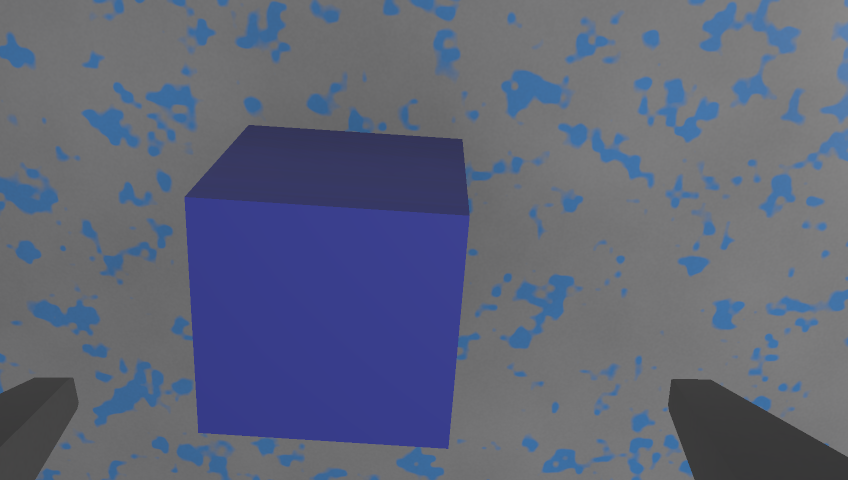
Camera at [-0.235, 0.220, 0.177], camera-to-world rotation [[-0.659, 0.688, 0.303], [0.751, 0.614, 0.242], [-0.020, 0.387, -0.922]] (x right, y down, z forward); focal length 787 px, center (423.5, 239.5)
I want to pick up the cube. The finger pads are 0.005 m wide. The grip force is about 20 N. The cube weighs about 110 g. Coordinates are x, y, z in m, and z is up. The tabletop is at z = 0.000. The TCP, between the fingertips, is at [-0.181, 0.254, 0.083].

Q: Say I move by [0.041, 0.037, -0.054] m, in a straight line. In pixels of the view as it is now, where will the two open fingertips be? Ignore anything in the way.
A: [217, 463] and [580, 465]

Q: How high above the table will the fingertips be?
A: 0.030 m

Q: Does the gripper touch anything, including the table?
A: No.
